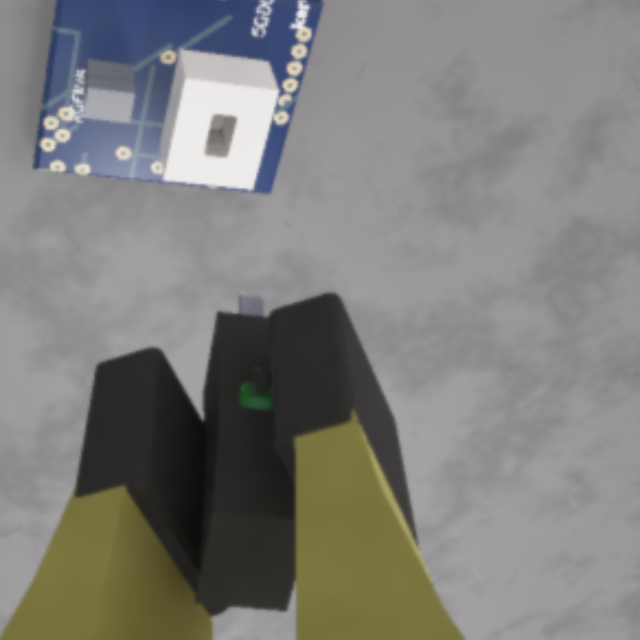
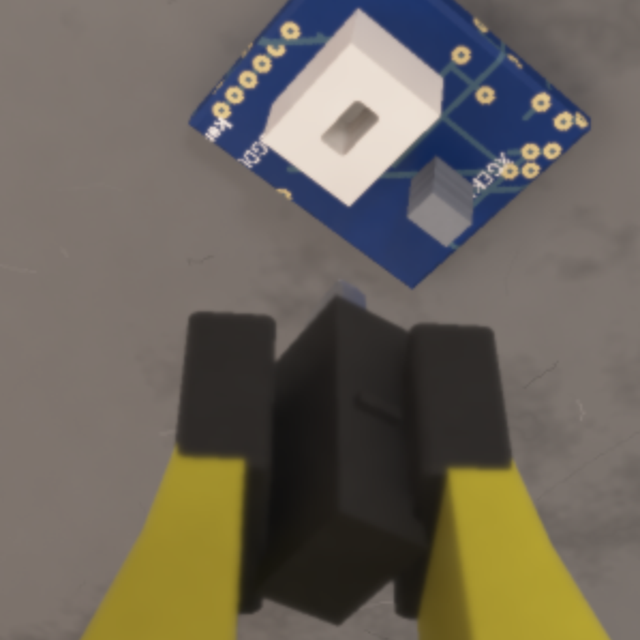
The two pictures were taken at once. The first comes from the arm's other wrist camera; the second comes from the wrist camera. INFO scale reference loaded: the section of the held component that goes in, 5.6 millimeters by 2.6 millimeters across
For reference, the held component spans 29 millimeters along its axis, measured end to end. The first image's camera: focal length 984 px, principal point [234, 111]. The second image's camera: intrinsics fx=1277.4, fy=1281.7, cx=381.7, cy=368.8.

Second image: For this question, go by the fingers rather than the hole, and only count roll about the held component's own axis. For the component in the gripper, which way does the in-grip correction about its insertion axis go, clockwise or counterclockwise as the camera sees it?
counterclockwise

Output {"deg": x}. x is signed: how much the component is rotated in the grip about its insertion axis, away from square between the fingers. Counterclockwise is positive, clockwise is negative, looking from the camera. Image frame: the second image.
{"deg": -30}

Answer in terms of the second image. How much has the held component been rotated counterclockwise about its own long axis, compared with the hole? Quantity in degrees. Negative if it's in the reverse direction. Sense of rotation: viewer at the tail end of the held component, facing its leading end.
4

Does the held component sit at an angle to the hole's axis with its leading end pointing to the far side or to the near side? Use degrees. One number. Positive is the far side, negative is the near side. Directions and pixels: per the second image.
-3

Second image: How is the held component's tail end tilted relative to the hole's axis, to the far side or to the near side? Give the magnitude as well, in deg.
3° to the far side

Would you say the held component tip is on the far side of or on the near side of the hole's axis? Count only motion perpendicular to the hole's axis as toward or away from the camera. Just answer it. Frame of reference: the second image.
Near side

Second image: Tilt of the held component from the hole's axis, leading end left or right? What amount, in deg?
7° left

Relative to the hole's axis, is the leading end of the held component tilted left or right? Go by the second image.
Left
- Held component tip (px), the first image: [246, 308]
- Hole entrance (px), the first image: [220, 136]
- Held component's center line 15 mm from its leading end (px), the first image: [248, 422]
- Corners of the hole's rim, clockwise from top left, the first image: [212, 113], [238, 116], [227, 158], [202, 155]
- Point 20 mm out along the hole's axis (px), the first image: [242, 230]
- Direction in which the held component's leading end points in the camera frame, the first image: [0.00, -0.49, 0.87]
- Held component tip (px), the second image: [334, 297]
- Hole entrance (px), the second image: [349, 128]
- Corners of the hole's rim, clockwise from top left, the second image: [356, 98], [381, 118], [343, 157], [318, 138]
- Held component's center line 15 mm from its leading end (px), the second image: [336, 425]
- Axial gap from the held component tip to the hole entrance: 30.8 mm
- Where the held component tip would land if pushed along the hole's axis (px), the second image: [366, 120]
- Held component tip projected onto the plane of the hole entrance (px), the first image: [212, 148]

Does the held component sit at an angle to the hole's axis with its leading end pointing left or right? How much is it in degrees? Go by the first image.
7° right

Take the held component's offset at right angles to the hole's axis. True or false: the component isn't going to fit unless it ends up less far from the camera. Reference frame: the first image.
True
